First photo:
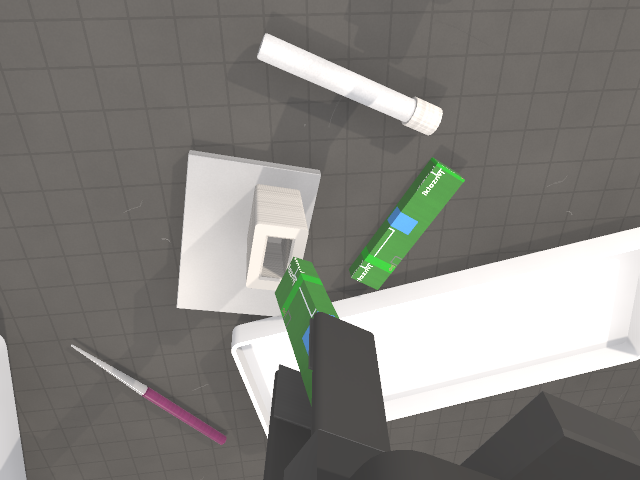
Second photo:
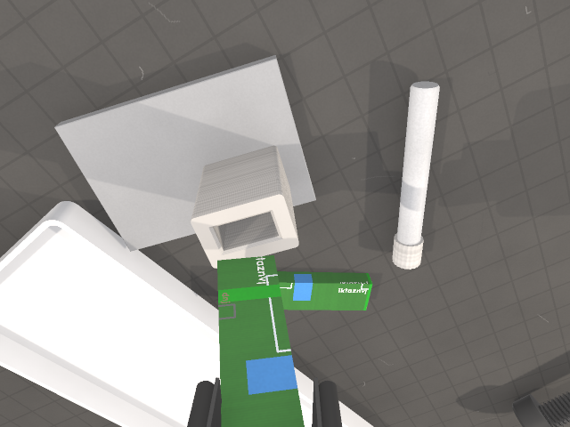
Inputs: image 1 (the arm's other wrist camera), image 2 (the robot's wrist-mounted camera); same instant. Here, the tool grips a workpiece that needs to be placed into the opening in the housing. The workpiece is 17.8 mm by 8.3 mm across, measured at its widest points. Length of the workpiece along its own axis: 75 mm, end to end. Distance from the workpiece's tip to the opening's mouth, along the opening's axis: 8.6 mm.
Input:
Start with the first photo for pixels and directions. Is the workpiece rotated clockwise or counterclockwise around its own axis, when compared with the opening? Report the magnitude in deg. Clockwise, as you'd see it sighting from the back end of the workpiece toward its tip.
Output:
16° clockwise
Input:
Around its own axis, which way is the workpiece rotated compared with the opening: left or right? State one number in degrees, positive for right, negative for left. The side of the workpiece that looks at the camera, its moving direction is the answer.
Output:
16
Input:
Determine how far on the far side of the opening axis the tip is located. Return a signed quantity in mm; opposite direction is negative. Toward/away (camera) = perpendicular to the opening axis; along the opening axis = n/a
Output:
4
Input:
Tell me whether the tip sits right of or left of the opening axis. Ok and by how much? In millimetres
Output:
6 mm right
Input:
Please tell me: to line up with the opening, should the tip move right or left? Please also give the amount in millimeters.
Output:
6 mm left
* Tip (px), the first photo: (292, 277)
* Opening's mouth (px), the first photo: (276, 259)
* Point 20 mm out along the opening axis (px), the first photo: (278, 287)
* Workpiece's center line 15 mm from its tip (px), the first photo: (301, 298)
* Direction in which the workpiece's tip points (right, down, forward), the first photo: [-0.27, -0.47, 0.84]
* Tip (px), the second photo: (246, 266)
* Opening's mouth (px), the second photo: (246, 233)
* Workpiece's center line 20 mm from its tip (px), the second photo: (251, 317)
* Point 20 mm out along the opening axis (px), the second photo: (245, 272)
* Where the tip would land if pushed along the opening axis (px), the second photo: (246, 250)
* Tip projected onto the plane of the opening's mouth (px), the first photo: (291, 265)
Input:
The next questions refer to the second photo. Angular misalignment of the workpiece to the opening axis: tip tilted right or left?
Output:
Left
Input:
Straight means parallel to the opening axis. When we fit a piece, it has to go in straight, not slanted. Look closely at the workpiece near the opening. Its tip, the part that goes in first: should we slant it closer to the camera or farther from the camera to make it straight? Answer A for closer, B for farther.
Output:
B
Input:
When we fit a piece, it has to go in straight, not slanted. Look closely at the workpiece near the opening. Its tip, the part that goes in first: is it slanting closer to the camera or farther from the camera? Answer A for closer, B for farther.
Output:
A
